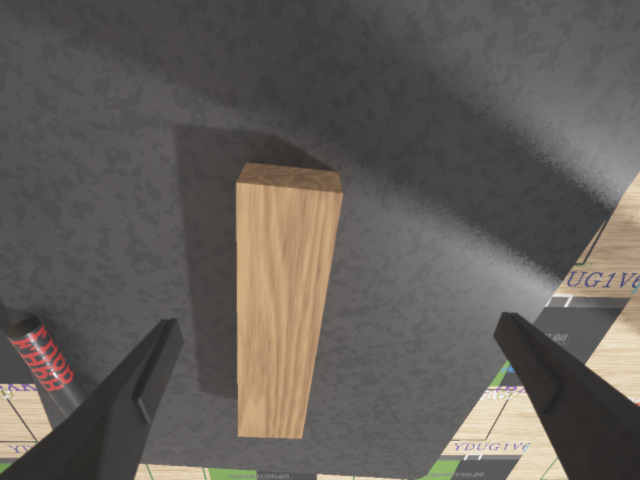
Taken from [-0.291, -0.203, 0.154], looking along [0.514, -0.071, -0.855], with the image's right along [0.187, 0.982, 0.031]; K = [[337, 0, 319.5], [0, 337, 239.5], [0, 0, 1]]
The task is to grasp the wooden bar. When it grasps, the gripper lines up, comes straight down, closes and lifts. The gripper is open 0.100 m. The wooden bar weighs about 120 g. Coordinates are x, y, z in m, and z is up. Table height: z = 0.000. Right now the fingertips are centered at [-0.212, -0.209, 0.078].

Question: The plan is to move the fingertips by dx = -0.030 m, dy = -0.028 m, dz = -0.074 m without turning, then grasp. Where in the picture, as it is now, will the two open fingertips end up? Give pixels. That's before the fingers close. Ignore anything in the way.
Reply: [149, 173] and [365, 171]

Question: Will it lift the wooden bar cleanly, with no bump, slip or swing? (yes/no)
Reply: yes

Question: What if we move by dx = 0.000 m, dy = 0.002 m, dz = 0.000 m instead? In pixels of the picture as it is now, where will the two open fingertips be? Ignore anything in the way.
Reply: [187, 328] and [502, 322]

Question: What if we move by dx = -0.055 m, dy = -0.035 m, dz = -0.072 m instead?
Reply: [105, 121] and [343, 120]

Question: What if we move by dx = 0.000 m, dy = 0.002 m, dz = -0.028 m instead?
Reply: [209, 274] and [467, 270]

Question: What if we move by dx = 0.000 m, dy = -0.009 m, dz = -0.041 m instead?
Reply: [192, 260] and [430, 257]

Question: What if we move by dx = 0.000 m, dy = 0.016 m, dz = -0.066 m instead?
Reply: [256, 221] and [463, 219]

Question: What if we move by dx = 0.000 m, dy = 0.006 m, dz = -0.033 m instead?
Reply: [221, 265] and [472, 261]

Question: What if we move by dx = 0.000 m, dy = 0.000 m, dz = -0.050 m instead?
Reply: [218, 244] and [442, 241]

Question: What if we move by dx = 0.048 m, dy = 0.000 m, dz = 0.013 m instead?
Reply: [223, 451] and [502, 443]
